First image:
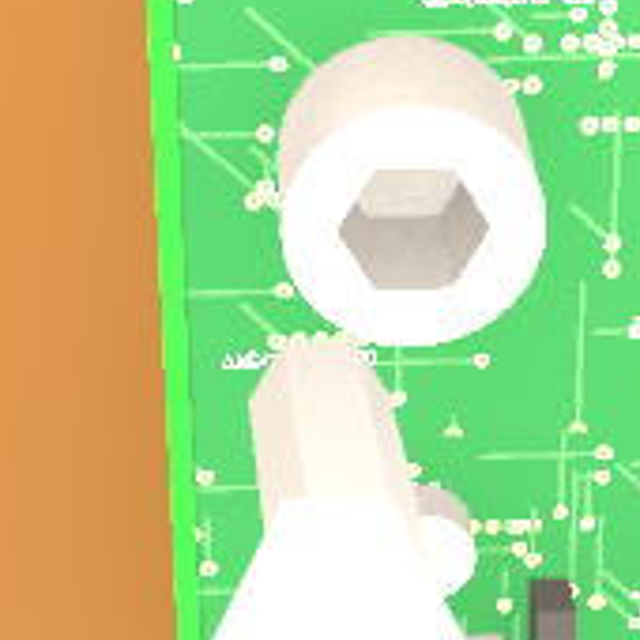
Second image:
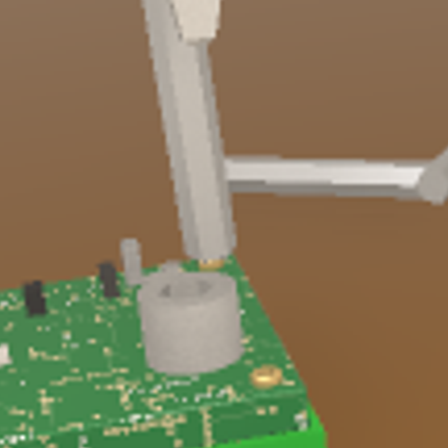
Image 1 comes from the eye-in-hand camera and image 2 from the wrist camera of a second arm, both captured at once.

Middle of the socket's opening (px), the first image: [413, 229]
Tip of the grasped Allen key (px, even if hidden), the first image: [318, 394]
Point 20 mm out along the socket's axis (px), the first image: [437, 383]
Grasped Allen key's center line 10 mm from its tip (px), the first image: [330, 461]
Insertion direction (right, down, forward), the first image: [-0.04, -0.47, 0.88]
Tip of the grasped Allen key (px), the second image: [211, 253]
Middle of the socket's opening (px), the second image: [186, 289]
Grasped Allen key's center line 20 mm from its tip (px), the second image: [194, 144]
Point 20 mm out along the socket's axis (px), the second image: [171, 173]
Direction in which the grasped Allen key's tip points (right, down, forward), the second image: [0.11, 0.86, 0.50]
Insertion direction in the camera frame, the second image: [0.09, 0.91, 0.41]
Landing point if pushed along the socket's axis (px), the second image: [213, 263]
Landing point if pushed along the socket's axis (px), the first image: [317, 380]
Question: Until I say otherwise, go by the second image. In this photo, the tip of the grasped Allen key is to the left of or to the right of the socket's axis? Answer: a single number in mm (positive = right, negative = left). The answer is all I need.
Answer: 5.1
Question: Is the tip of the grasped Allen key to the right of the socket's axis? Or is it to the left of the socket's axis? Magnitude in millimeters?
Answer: 5.1 mm right
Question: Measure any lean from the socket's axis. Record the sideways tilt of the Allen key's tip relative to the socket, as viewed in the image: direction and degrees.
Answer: Right, 2°
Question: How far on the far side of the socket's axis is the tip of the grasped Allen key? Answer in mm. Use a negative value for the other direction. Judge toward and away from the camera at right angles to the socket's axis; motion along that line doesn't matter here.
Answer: 11.4
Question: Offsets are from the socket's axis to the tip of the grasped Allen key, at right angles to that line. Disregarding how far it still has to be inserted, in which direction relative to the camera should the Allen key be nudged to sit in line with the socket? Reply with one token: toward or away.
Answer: toward
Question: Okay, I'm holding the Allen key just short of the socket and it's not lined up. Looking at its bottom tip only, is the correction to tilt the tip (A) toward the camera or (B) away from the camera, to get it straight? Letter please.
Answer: A
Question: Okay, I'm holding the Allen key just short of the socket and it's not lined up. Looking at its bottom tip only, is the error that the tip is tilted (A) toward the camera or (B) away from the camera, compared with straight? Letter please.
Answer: B
